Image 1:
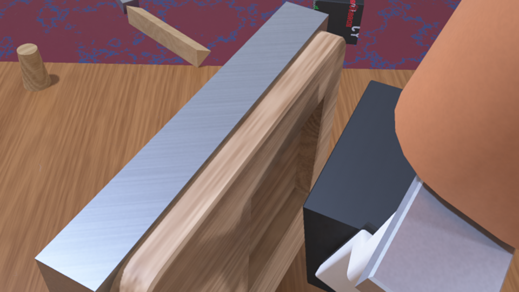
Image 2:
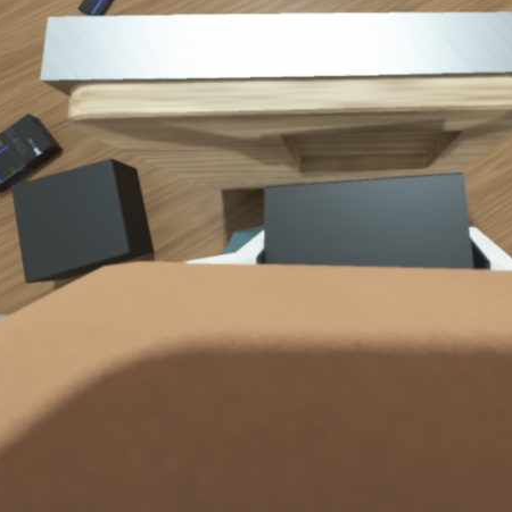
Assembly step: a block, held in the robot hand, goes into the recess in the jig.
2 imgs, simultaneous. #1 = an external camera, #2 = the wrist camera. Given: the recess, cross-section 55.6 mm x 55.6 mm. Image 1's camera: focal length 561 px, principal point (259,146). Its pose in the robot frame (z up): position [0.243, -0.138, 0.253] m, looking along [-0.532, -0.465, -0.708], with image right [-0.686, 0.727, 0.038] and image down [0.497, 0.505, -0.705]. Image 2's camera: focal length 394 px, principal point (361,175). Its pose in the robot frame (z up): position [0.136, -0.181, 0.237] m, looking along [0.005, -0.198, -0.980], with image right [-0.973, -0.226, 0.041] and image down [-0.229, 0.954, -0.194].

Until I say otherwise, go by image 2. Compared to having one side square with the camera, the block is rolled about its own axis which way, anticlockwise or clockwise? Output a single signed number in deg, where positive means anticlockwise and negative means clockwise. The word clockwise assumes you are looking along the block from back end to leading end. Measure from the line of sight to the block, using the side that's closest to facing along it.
6
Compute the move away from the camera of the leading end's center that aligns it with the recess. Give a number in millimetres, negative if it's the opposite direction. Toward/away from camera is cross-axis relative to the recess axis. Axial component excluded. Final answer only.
16
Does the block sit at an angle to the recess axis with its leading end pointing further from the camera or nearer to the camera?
Further
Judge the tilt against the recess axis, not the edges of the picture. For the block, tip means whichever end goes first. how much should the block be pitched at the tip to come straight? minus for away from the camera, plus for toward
+3°
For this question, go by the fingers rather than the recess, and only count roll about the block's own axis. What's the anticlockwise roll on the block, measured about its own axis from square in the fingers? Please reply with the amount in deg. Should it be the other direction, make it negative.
7
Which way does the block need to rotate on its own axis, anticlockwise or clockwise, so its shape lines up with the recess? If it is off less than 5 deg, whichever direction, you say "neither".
Clockwise
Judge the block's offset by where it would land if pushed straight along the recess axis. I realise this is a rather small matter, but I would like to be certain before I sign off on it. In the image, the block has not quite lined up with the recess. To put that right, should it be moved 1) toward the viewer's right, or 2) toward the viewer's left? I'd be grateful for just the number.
2
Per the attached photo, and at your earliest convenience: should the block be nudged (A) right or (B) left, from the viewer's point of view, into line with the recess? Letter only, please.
B
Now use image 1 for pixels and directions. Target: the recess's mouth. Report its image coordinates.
(285,195)
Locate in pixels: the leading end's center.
(337,185)
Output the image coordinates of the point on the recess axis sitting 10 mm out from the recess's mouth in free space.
(310,206)
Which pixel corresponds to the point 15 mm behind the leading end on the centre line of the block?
(379,201)
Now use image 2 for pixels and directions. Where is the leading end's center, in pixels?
(372,197)
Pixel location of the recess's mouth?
(367,155)
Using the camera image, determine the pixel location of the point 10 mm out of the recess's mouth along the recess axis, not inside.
(368,181)
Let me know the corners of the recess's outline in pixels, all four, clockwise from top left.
(279,135), (463,130), (426,168), (300,172)
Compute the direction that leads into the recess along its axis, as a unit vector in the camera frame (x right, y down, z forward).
[-0.04, -0.98, 0.19]
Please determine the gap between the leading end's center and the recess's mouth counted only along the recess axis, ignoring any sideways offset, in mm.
18
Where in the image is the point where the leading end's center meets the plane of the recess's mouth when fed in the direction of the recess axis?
(370,143)
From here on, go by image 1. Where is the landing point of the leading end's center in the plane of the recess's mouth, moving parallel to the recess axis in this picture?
(289,165)
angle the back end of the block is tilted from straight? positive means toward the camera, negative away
+2°
